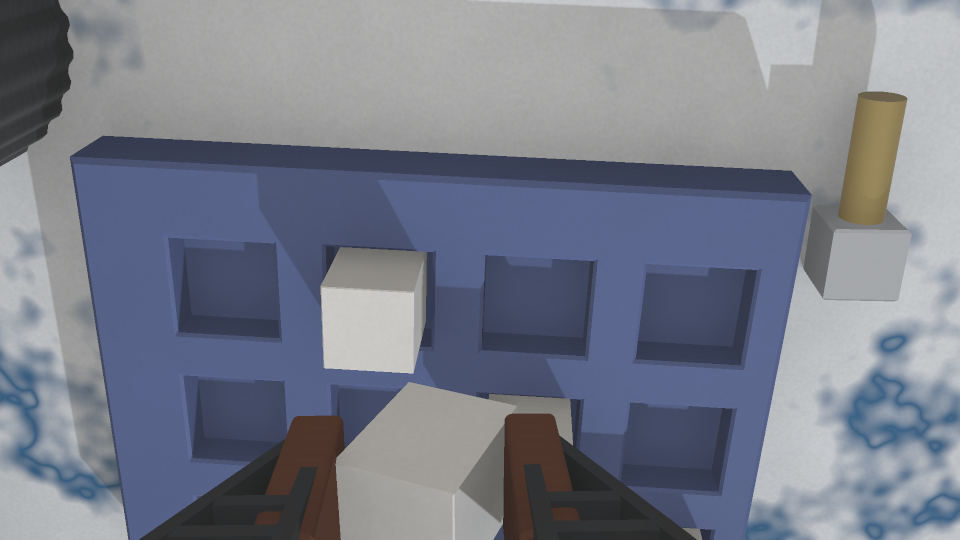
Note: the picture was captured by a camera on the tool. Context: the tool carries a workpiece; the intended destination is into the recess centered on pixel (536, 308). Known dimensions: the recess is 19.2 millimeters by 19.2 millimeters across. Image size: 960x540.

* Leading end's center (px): [462, 442]
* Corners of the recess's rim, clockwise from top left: [485, 256], [594, 262], [585, 357], [481, 351]
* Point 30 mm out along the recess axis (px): [536, 395]
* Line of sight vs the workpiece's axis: 41 degrees
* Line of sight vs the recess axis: 26 degrees
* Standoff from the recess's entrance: 44.7 mm
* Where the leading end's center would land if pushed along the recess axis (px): [480, 300]
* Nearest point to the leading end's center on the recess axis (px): [536, 452]
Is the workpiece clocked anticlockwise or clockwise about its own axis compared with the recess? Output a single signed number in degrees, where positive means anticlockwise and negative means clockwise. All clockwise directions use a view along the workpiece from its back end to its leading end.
+2
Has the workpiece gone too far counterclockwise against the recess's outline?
Yes
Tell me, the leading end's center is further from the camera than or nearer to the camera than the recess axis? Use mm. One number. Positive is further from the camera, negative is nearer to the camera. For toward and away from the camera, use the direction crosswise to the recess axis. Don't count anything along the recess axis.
-0.8
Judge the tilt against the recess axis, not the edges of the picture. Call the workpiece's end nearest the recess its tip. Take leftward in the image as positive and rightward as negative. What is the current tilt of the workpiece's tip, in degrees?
-19°
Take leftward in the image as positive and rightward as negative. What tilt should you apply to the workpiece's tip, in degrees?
19°
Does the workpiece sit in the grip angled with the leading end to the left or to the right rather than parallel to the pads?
Right
